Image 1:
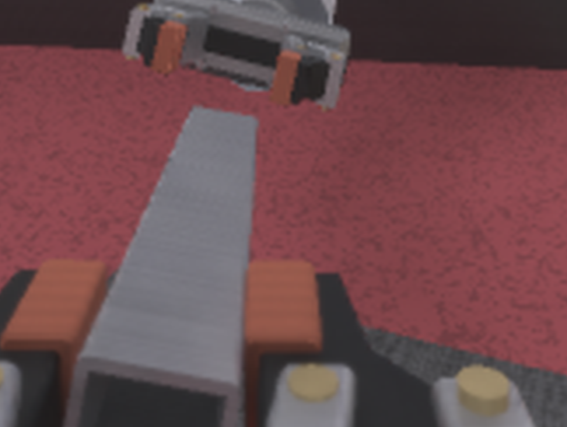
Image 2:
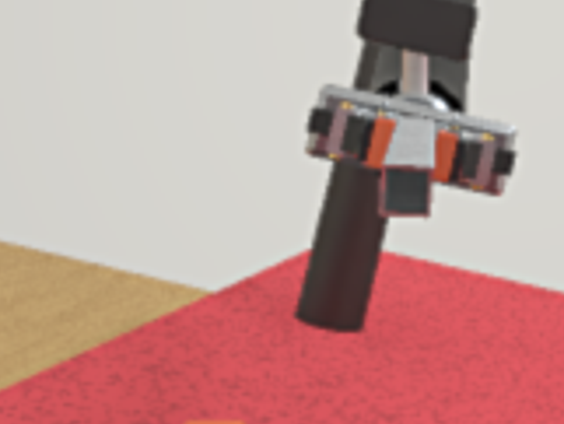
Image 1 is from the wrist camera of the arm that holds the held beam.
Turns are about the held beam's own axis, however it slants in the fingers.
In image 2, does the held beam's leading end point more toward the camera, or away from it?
Toward
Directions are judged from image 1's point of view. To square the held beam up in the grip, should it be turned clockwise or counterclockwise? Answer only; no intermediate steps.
Counterclockwise
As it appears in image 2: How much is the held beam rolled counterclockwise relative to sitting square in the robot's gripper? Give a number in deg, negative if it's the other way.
10
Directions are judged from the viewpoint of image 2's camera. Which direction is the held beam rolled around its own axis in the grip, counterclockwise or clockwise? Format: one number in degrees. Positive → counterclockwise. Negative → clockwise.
10
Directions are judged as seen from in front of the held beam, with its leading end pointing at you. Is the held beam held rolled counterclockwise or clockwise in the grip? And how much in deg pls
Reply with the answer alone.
10° counterclockwise
